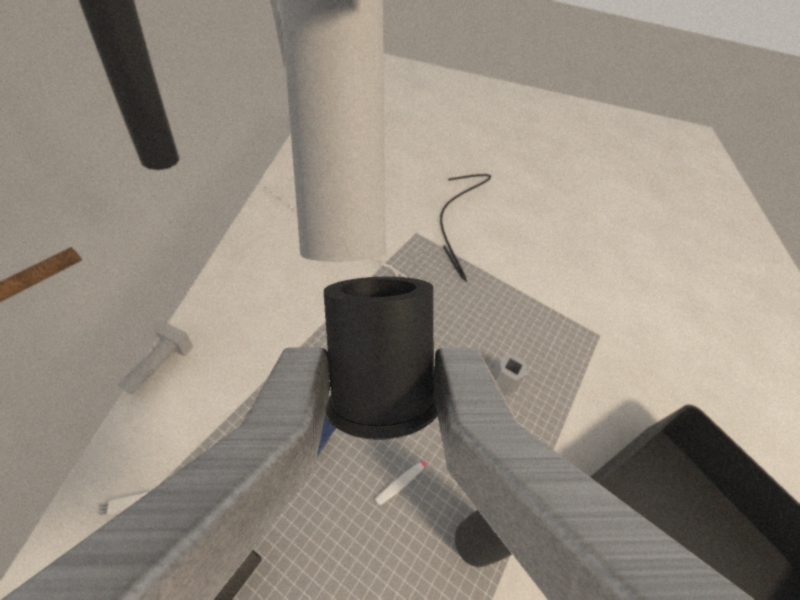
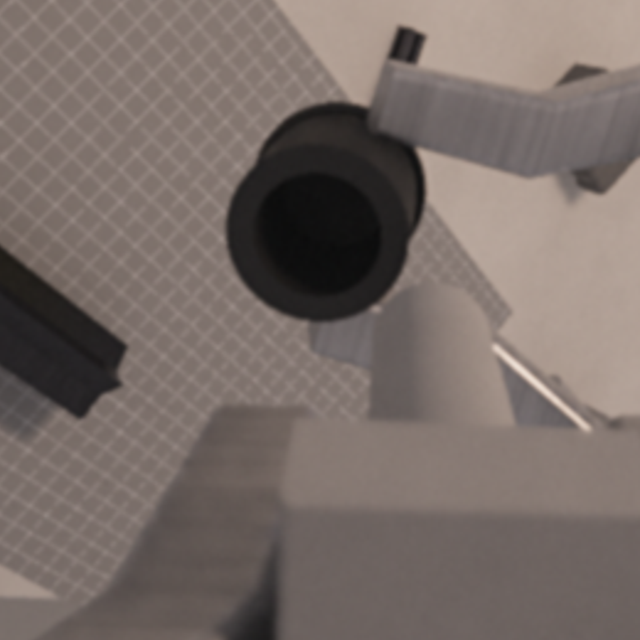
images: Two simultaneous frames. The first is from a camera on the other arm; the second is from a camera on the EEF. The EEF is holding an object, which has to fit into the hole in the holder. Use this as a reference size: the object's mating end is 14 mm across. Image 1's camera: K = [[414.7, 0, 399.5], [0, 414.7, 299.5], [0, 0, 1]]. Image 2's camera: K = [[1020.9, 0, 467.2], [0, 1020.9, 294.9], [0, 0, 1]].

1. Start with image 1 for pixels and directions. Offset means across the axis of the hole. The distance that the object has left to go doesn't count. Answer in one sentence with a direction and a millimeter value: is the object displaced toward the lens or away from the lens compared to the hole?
It is displaced 16.3 mm toward the lens.

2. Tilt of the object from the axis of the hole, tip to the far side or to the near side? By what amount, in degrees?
far side, 3.1°

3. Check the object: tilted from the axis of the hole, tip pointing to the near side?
no

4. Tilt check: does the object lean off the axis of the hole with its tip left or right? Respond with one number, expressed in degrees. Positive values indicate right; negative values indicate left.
-0.9
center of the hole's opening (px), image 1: [378, 287]
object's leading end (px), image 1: [343, 252]
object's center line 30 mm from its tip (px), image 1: [334, 45]
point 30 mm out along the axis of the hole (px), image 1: [372, 135]
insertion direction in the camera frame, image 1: [0.02, 0.97, 0.26]
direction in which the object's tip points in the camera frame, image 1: [0.00, 0.95, 0.31]
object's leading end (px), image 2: [431, 338]
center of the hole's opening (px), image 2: [317, 235]
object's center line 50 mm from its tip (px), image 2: [457, 580]
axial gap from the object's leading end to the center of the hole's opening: 10.1 mm
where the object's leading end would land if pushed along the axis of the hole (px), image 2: [432, 310]
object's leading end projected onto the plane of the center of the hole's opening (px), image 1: [347, 310]

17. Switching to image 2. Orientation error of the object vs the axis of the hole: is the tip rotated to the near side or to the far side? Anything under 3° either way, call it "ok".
ok

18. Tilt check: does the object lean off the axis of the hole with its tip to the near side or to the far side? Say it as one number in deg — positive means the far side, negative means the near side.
0.9

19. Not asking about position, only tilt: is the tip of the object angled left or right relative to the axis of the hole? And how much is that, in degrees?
left, 3.1°

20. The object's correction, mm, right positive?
-16.2 mm
